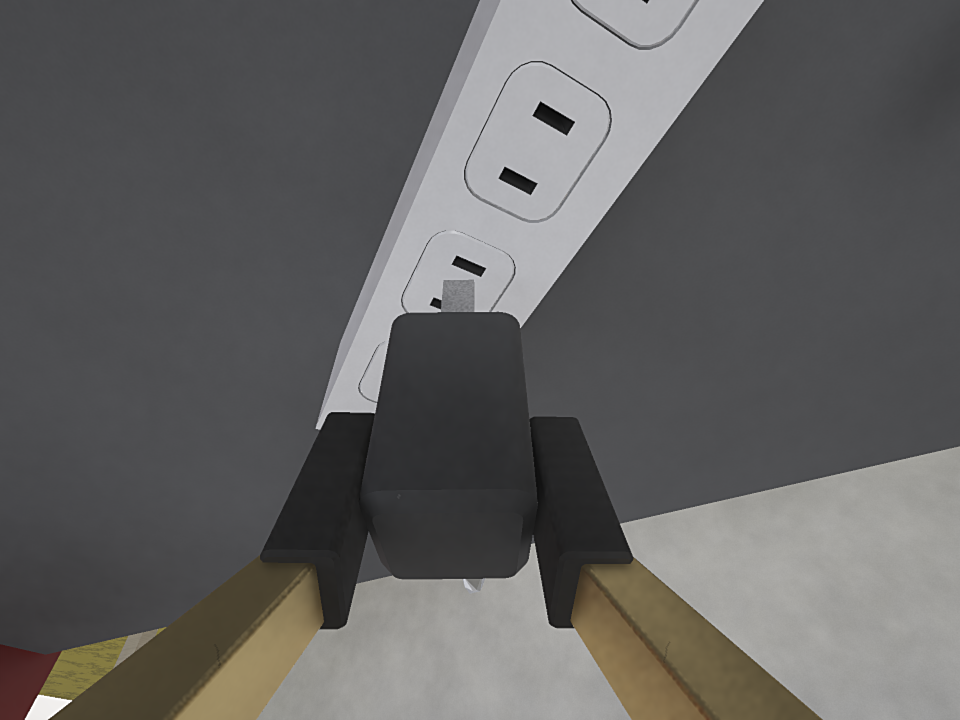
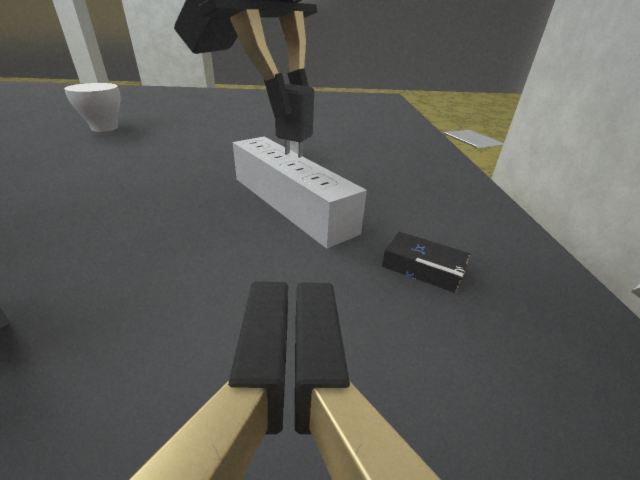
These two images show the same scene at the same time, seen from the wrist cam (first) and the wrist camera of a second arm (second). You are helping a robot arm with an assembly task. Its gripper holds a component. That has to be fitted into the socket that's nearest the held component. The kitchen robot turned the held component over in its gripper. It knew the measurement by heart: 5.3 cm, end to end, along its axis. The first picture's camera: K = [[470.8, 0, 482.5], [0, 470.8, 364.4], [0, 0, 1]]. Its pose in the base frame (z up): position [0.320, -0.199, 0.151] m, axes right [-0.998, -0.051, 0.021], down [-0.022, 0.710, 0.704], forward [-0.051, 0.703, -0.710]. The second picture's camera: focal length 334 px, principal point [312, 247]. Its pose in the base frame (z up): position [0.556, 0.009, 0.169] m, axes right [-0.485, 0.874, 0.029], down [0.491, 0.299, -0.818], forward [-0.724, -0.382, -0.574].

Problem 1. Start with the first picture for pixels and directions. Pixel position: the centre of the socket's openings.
[456, 287]
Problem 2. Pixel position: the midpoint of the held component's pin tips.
[460, 305]
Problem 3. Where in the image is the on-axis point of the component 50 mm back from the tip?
[452, 527]
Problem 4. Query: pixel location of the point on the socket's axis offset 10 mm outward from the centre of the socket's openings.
[456, 314]
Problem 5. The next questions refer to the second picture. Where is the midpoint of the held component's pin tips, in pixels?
[294, 155]
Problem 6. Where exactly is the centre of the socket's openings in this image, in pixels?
[295, 166]
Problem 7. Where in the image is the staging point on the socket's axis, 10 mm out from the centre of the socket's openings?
[295, 155]
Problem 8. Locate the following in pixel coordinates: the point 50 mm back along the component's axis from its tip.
[294, 91]
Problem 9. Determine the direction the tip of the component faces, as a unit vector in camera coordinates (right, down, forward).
[-0.04, 0.81, 0.59]
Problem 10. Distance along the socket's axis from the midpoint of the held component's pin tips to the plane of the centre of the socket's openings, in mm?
9.4 mm
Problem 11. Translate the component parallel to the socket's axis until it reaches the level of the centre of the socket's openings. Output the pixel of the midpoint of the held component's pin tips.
[294, 166]
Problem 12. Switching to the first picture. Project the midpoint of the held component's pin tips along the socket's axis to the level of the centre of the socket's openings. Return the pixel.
[460, 280]
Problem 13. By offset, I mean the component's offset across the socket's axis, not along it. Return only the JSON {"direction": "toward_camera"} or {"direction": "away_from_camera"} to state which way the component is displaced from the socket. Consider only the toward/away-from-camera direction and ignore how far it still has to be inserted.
{"direction": "toward_camera"}
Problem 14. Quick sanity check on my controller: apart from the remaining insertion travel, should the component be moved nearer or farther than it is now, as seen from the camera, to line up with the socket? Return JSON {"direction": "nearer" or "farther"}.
{"direction": "farther"}
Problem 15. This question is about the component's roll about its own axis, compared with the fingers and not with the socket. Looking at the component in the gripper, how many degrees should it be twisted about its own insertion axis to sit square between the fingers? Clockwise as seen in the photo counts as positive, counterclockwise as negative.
4°
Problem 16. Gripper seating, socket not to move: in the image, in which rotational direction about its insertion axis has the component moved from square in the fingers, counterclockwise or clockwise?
Counterclockwise
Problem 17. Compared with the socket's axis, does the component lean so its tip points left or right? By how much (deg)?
0°
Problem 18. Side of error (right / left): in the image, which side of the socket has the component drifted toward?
Right
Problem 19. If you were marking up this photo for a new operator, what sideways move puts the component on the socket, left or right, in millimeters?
Left, 0.8 mm
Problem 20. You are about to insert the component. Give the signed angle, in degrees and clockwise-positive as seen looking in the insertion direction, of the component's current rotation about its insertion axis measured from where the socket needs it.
-27°
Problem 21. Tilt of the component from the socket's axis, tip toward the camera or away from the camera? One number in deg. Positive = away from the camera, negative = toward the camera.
-1
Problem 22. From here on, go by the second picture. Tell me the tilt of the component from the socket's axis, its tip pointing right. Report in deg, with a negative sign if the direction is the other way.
-1
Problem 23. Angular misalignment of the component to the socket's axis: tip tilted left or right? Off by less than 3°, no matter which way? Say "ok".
ok
